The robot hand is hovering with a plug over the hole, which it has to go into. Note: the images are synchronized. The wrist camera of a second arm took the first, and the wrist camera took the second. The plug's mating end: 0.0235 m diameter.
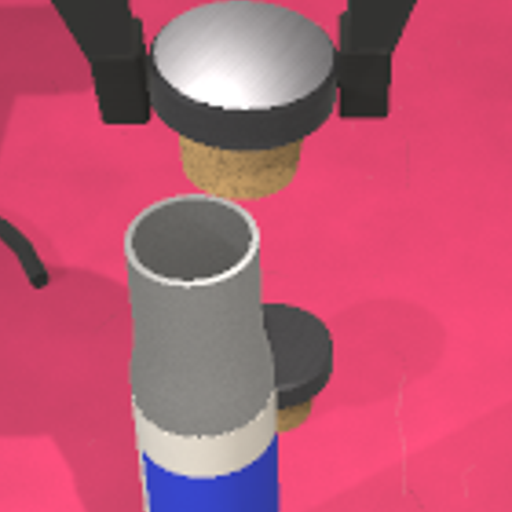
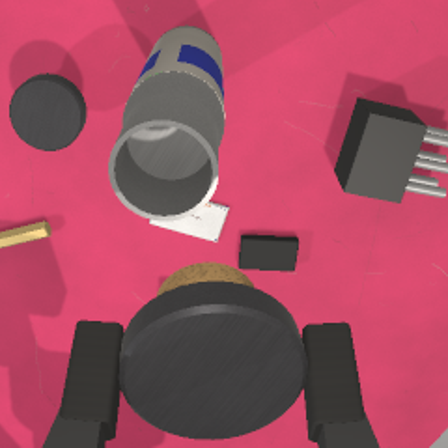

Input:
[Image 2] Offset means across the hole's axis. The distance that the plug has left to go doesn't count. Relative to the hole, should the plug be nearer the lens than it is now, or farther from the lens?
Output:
Nearer

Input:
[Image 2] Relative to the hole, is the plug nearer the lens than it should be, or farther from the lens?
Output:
Farther

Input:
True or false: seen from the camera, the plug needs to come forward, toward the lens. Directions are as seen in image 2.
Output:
True

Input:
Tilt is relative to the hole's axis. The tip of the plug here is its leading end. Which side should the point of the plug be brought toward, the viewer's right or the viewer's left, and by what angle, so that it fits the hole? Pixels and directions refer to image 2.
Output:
The viewer's right, 4°

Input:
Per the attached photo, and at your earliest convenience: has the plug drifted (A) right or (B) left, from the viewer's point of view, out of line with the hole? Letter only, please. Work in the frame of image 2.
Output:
A
